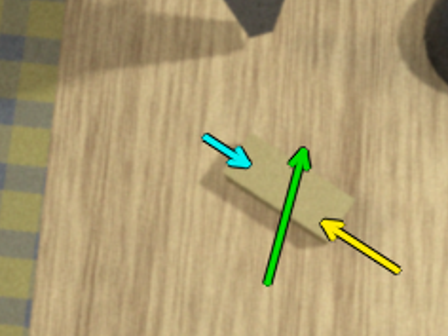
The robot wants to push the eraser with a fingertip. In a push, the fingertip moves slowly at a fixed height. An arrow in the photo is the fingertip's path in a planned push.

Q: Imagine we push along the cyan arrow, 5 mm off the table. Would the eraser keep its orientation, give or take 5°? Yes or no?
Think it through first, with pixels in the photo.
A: The push goes from (205, 137) to (247, 164).
In the photo, it goes mostly right.
The center of mass is at (289, 189).
The push's line passes through the center of mass.
Pushing right, through the center of mass, slides it with almost no turn.
Answer: Yes
